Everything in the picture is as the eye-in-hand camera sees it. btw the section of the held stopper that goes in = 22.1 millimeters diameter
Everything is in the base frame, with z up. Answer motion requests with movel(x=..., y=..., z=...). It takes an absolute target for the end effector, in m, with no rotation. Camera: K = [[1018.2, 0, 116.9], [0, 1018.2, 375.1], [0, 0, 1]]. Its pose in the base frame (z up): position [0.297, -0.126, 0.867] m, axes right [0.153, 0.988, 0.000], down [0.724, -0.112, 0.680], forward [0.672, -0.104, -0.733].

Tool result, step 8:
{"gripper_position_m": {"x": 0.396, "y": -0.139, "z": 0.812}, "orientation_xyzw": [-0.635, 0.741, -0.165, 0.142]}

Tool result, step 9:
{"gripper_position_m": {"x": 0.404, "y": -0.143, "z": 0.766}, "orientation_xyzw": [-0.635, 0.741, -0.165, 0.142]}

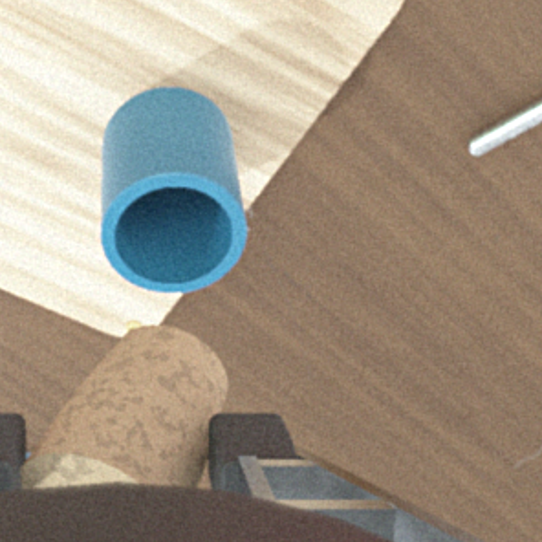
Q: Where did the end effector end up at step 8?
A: {"x": 0.396, "y": -0.139, "z": 0.812}

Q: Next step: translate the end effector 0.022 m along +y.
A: movel(x=0.404, y=-0.121, z=0.766)

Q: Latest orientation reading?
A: [-0.635, 0.741, -0.165, 0.142]
